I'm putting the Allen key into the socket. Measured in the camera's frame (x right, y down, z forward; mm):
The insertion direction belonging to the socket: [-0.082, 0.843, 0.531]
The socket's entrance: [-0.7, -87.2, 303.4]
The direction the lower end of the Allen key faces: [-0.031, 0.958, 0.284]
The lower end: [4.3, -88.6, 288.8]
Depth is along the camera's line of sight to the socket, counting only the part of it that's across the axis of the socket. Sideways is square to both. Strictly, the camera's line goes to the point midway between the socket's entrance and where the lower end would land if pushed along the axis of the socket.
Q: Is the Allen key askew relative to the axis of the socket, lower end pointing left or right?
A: Right

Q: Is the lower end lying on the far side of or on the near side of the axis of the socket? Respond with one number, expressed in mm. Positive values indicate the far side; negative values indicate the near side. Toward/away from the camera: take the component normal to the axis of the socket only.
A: -12

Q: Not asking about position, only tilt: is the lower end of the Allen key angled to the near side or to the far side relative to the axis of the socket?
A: Near side

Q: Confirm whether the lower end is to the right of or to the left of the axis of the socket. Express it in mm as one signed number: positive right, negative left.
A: 5
